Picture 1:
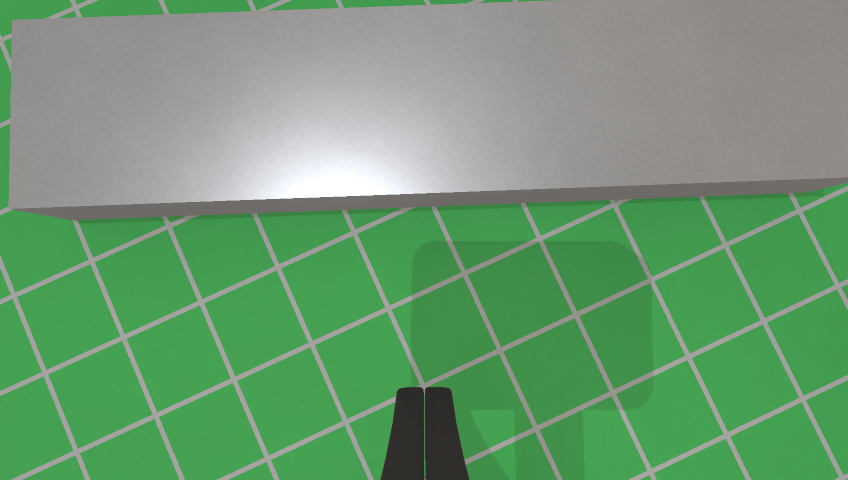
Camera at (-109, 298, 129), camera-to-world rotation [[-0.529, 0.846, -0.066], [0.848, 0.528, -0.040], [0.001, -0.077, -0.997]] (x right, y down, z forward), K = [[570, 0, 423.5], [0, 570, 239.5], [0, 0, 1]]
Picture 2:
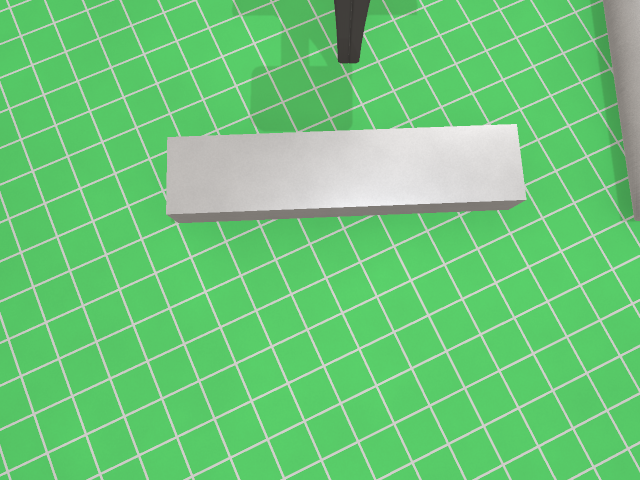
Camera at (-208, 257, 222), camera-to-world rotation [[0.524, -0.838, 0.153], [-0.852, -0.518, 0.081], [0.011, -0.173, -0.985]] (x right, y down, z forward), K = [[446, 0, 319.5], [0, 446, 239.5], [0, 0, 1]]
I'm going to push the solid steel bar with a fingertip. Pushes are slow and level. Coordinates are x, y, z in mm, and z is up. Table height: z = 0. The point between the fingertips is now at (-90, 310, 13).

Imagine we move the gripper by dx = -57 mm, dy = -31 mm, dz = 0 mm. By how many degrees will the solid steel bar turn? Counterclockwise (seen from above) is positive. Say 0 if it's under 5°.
0
